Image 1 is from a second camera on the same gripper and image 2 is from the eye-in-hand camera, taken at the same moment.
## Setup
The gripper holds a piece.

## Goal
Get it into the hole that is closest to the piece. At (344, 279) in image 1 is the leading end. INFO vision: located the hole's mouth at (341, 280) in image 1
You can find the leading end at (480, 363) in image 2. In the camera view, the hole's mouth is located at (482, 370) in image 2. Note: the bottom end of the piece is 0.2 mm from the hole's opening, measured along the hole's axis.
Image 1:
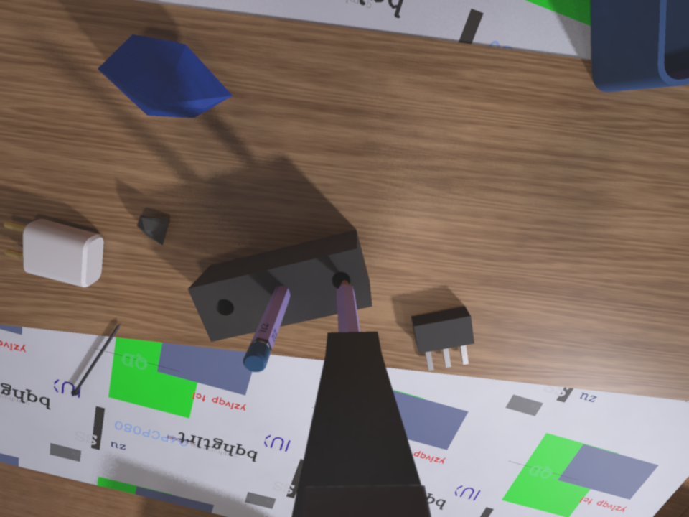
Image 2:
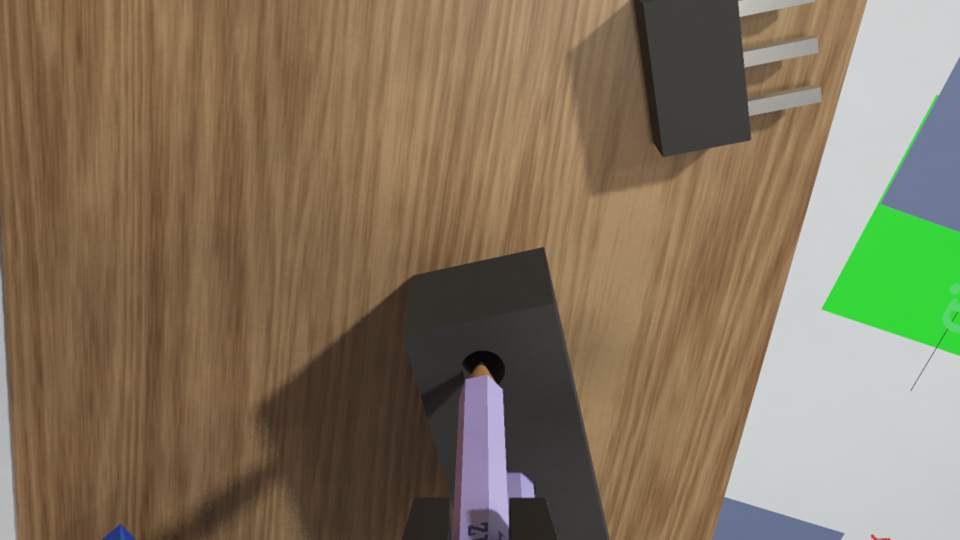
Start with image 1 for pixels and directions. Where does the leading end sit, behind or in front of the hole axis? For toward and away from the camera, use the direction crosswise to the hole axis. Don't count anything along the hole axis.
in front
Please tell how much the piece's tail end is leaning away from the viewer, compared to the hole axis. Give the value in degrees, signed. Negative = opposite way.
0
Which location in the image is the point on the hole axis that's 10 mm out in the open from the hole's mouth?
(340, 288)
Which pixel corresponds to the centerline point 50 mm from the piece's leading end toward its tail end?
(348, 325)
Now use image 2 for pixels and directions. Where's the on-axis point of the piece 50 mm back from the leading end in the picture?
(480, 475)
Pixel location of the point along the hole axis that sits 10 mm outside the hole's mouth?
(483, 391)
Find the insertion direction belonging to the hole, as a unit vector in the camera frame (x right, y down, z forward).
[0.00, -0.38, 0.92]
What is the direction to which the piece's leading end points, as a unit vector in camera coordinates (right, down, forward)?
[0.00, -0.33, 0.94]
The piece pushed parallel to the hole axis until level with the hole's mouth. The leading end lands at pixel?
(480, 363)
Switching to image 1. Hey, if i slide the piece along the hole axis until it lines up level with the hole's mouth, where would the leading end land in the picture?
(344, 279)
